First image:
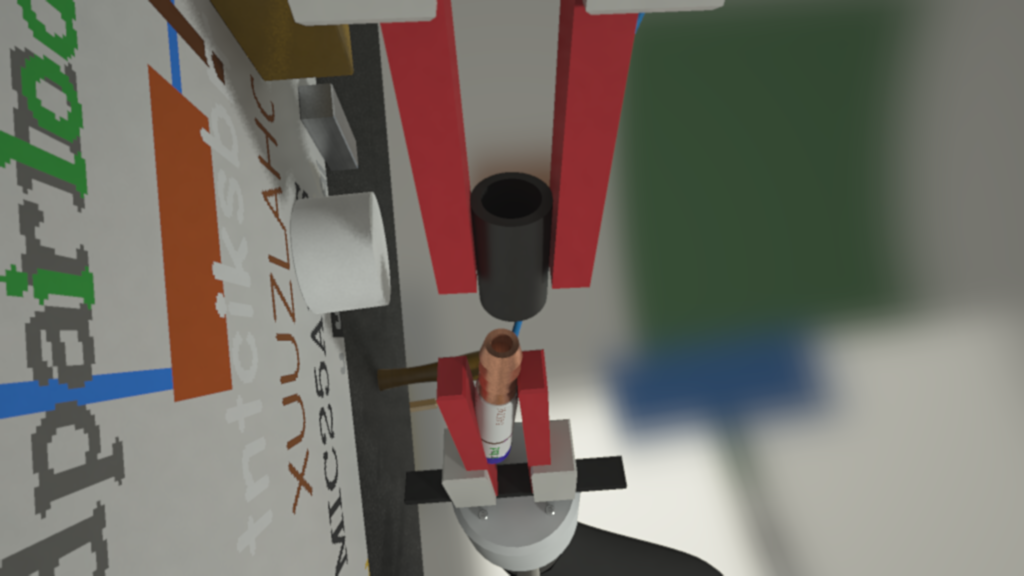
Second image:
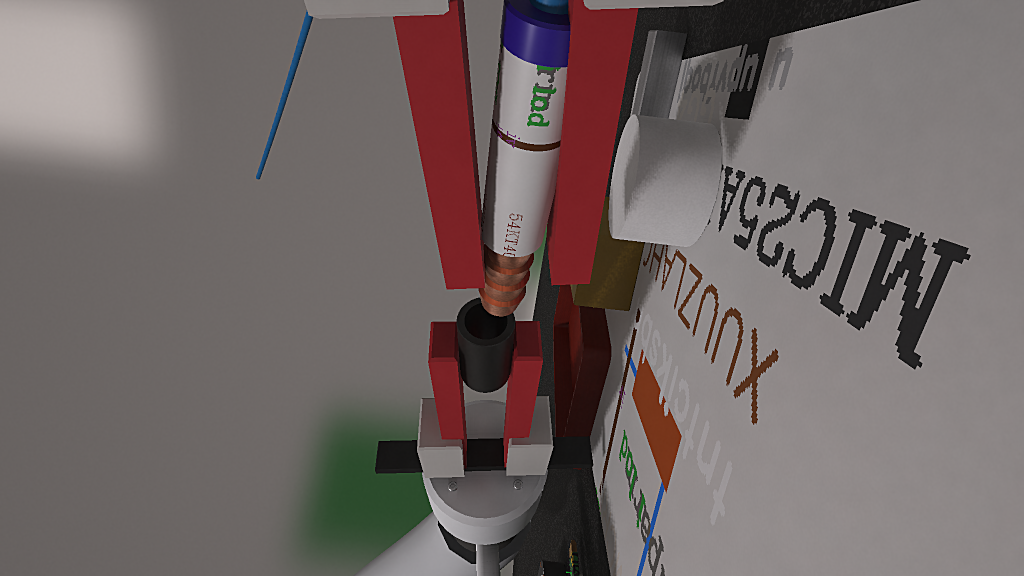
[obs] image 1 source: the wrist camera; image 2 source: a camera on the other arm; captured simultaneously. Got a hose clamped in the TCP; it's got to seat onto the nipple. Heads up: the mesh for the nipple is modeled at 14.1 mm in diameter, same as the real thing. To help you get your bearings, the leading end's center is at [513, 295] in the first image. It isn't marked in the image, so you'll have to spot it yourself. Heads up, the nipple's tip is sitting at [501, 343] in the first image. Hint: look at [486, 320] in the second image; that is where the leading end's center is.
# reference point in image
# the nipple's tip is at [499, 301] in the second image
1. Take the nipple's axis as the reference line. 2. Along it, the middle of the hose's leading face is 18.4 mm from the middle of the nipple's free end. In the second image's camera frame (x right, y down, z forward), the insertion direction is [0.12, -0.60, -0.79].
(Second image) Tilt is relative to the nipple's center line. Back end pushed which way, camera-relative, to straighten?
Toward the camera.
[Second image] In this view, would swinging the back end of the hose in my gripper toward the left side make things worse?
No
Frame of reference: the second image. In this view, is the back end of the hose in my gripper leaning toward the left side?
No
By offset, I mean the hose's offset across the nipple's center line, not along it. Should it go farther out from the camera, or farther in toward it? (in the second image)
Farther in toward the camera, 4.5 mm.
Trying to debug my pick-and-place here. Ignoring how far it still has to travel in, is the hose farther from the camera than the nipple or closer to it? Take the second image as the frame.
Farther
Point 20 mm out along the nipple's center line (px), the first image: [505, 305]
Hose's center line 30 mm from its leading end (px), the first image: [511, 219]
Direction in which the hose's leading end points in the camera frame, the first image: [0.01, 0.64, 0.77]
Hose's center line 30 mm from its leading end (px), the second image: [485, 361]
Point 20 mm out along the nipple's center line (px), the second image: [493, 335]
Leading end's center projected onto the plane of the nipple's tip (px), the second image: [490, 287]
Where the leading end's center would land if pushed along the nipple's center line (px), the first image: [509, 329]
